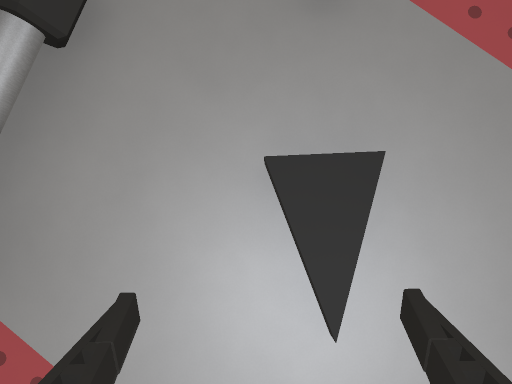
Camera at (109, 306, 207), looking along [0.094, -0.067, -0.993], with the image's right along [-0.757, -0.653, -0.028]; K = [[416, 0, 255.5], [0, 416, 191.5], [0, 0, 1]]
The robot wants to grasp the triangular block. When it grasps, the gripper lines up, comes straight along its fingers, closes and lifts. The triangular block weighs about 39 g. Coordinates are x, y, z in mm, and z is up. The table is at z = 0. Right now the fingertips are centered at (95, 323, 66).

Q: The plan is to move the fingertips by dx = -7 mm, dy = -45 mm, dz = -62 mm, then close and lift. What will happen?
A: It's held firmly, and lifts cleanly.
